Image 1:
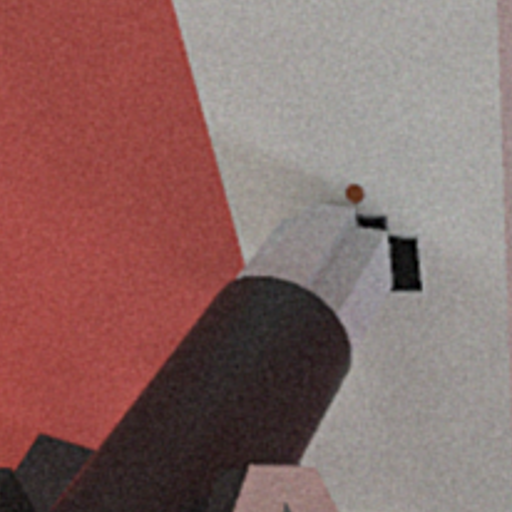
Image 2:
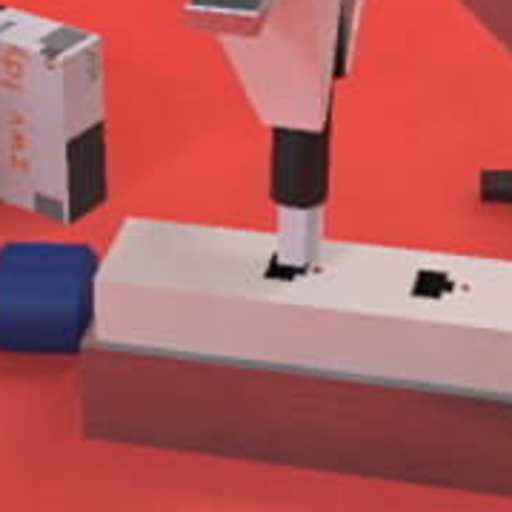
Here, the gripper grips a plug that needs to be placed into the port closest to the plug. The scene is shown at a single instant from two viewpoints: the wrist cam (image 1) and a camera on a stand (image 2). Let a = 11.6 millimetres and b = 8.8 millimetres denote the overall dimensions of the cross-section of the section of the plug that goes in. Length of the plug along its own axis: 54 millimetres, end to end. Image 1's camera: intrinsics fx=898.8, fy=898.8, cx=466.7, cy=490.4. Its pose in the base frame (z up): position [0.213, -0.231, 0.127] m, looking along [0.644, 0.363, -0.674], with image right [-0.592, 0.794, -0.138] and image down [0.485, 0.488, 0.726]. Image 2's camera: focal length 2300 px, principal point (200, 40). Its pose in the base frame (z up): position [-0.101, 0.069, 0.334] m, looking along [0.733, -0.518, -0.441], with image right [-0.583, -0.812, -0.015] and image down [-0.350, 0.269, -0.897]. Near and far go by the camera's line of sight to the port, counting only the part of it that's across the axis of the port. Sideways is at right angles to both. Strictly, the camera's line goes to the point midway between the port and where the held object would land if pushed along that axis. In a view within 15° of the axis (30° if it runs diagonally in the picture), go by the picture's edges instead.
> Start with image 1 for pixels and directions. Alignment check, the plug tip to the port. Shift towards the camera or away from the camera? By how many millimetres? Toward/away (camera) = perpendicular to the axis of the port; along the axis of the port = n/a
away, 1.5 mm
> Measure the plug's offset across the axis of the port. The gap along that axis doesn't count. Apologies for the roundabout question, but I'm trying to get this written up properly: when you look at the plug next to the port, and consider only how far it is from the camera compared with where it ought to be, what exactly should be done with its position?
Move it farther from the camera
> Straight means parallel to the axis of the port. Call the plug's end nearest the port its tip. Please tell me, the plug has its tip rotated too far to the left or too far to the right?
Too far to the right.
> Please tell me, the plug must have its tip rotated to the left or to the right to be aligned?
To the left.
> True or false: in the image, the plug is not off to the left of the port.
False
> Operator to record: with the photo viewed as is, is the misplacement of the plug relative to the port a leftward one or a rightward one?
Leftward
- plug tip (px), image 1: (338, 251)
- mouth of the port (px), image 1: (366, 263)
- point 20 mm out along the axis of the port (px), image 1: (322, 380)
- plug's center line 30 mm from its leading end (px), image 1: (216, 439)
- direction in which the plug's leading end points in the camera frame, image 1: [0.25, -0.71, 0.66]
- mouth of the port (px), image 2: (283, 266)
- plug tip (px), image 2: (296, 256)
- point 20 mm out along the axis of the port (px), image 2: (283, 193)
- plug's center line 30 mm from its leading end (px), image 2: (301, 138)
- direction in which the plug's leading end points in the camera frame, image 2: [-0.02, 0.94, 0.34]
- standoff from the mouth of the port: 2.0 mm
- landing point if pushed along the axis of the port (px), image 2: (296, 263)
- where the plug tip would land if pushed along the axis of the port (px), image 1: (343, 240)
